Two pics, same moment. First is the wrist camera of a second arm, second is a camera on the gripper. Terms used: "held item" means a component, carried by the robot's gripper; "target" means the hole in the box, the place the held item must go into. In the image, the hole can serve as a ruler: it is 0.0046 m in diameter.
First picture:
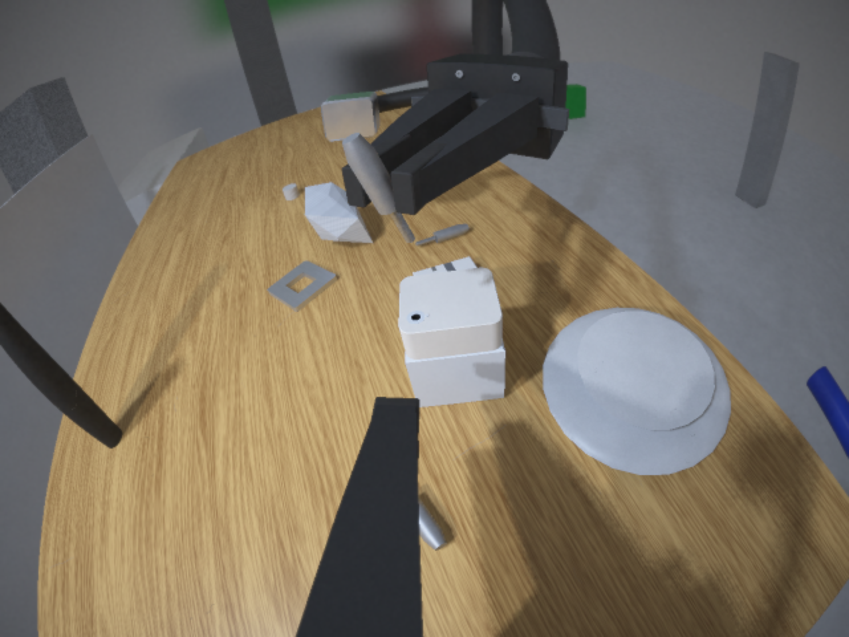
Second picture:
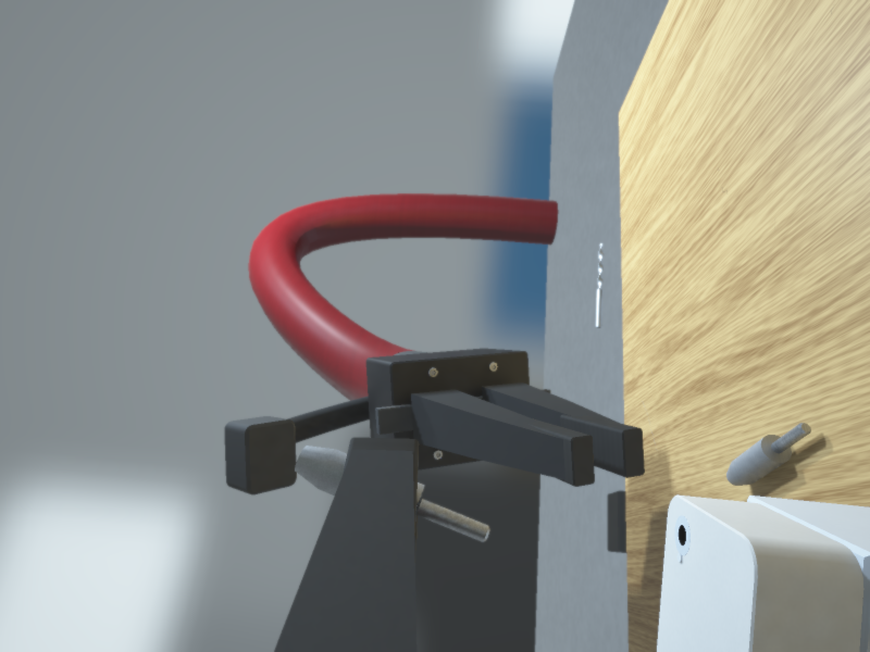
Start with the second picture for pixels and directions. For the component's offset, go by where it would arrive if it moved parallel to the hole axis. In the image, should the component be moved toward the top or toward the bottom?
Top
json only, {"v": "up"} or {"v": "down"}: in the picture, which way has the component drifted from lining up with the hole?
{"v": "down"}
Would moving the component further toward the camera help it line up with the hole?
Yes
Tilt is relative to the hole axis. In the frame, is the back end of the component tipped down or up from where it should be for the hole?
up
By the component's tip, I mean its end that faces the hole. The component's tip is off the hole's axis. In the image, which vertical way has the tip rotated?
Down
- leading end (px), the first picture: (411, 240)
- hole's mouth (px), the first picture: (415, 317)
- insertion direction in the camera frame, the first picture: [0.13, 0.69, 0.71]
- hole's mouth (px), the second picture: (682, 535)
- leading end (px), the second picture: (487, 534)
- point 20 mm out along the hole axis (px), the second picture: (595, 526)
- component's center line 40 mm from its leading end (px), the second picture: (332, 471)
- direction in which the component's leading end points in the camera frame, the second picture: [0.93, 0.35, -0.10]
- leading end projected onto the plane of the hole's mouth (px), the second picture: (676, 553)
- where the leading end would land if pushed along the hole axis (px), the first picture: (426, 319)
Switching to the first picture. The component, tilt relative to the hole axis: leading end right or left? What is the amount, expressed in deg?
right, 16°
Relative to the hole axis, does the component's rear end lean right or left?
left
